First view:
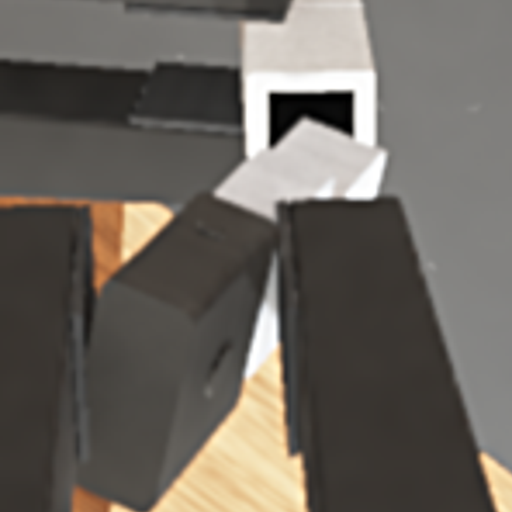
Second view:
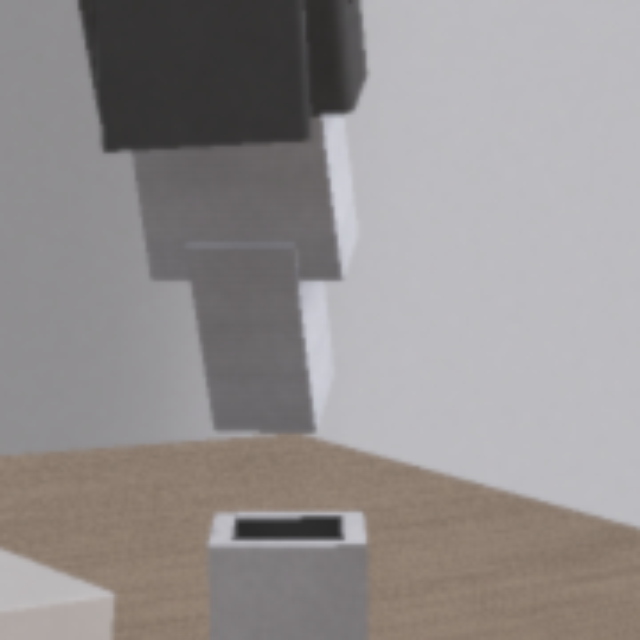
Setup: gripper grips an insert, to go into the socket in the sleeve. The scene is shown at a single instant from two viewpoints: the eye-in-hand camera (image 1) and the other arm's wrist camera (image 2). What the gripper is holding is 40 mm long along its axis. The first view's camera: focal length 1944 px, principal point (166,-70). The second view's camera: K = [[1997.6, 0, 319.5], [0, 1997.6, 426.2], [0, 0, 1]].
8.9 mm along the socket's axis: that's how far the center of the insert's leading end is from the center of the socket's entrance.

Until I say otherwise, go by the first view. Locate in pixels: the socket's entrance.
(311,128)
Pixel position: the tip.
(336,171)
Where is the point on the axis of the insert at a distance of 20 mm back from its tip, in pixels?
(243,272)
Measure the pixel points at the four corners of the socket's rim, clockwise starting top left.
(266,90), (356,88), (355,166), (267,168)
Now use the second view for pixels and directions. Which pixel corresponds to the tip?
(275,404)
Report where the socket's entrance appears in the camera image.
(288,528)
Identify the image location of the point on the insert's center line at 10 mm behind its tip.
(259,287)
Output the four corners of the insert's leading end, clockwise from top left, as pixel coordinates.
(236,374), (334,376), (316,435), (214,433)
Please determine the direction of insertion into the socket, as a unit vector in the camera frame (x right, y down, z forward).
[0.01, 0.99, 0.17]
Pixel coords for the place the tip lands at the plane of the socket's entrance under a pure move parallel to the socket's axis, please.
(277,523)
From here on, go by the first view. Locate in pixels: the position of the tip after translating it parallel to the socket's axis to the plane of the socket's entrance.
(329,120)
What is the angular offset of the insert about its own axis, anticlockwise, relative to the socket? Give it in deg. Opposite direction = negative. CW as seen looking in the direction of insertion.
-12
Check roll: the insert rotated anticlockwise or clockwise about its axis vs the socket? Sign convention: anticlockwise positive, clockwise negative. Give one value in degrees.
-12
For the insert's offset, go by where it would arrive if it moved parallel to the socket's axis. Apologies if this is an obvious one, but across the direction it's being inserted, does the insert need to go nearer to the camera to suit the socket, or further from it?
further
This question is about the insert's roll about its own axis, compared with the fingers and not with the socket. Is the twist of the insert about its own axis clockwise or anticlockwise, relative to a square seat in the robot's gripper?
Clockwise
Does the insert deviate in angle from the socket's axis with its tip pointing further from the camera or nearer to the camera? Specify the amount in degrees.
9° further
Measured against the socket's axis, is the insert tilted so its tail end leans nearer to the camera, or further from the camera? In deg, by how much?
9° nearer
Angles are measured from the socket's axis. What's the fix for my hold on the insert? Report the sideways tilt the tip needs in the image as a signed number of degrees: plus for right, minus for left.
-24°
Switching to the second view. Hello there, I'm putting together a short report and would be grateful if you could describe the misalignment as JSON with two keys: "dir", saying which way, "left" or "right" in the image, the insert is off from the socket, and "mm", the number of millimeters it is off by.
{"dir": "left", "mm": 0.8}
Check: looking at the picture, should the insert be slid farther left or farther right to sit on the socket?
Farther right
